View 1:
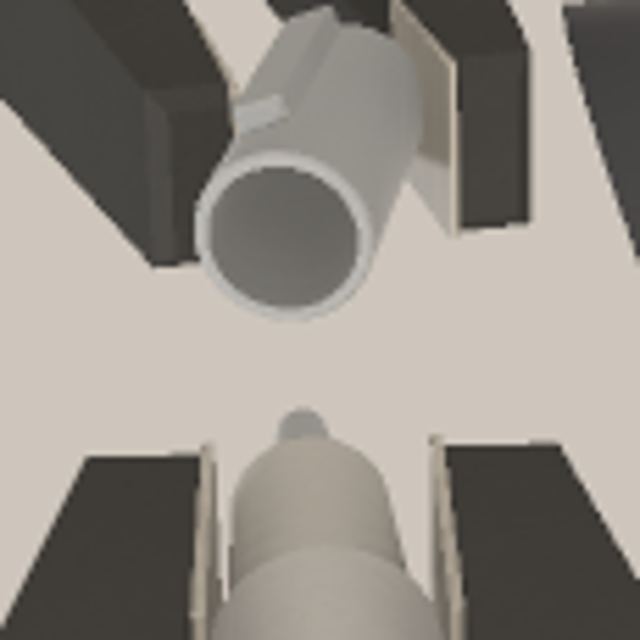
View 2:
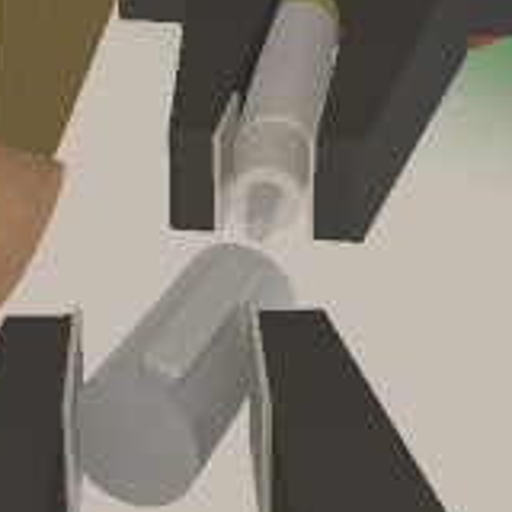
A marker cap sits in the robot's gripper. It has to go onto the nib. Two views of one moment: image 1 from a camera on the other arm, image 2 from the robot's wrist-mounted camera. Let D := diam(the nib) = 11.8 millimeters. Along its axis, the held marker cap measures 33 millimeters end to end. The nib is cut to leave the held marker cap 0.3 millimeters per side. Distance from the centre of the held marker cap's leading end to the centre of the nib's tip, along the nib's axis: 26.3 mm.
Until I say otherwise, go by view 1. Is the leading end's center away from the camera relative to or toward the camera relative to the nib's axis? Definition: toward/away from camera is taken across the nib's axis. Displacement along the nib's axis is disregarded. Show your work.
View 1: leading end at (282, 238), nib at (301, 431)
View 2: leading end at (238, 298), nib at (258, 231)
Let g be the gap along the axis, d the offset away from view 1's camera, and s the offset to the right in view 1
s ≈ 0.2 mm
In view 1 it looks 15.5 mm out along the axis: 0.47 g - 0.88 d = 15.5
In view 2 it looks 8.5 mm out along the axis: 0.44 g + 0.89 d + 0.11 s = 8.5
Solving: g = 26.4 mm, d = -3.5 mm
Answer: Toward
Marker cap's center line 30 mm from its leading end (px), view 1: (345, 110)
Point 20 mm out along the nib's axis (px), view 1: (288, 311)
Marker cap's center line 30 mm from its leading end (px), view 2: (140, 429)
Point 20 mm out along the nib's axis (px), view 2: (243, 298)
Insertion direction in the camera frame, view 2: [0.16, -0.30, 0.94]
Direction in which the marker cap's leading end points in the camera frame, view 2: [0.39, -0.29, 0.88]
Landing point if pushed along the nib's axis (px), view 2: (259, 208)
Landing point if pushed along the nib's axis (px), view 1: (299, 387)
